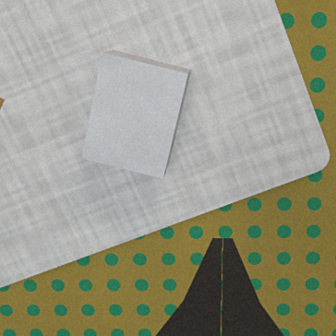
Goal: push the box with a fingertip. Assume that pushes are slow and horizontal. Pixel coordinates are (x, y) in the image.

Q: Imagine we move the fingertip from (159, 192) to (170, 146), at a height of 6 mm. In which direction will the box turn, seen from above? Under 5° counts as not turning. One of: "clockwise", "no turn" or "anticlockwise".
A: anticlockwise
